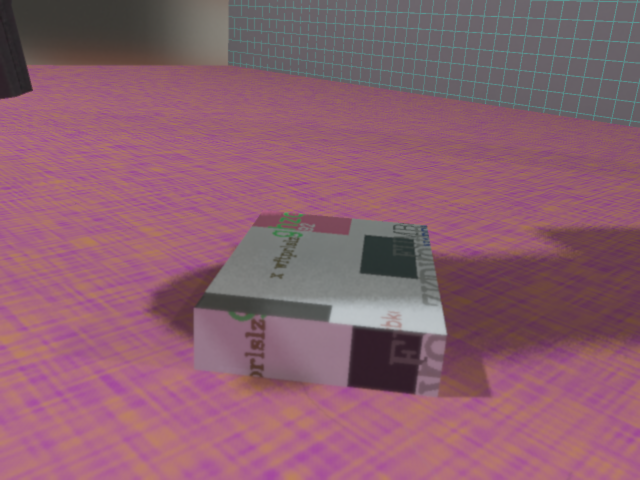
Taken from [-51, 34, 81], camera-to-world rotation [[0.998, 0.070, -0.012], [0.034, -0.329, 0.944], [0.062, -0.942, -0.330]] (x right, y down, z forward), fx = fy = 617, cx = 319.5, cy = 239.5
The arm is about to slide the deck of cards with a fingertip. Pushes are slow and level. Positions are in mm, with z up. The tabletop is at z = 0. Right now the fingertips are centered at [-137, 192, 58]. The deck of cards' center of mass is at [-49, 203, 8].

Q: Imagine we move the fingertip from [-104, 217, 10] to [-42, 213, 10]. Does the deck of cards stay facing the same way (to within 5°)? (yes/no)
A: no

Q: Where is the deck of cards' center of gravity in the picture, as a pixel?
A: [331, 284]
